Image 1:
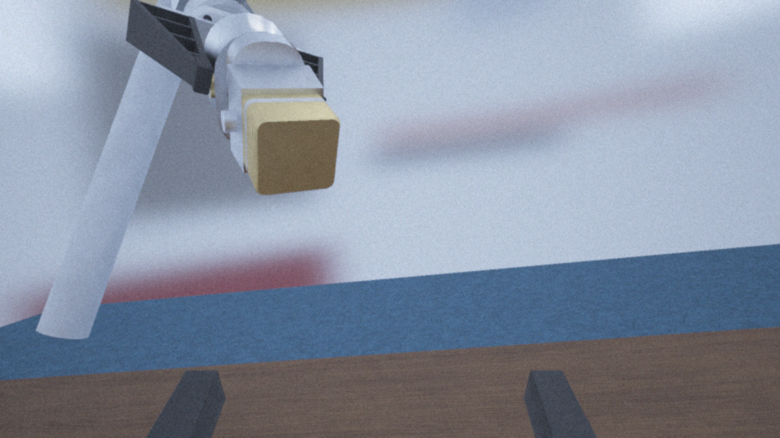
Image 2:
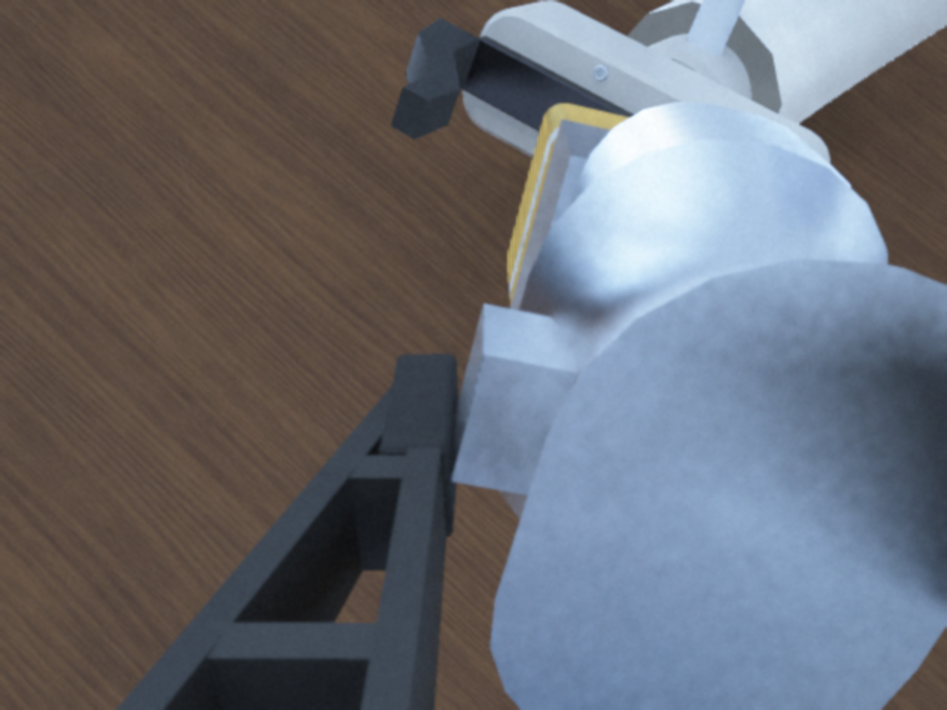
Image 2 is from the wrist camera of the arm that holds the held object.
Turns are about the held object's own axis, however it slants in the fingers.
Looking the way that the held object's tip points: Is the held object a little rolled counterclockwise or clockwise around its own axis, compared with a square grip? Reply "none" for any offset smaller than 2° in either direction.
clockwise
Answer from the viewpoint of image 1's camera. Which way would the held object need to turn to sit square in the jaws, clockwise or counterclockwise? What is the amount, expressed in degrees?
clockwise, 14.4°
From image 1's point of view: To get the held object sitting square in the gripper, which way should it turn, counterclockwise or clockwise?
clockwise
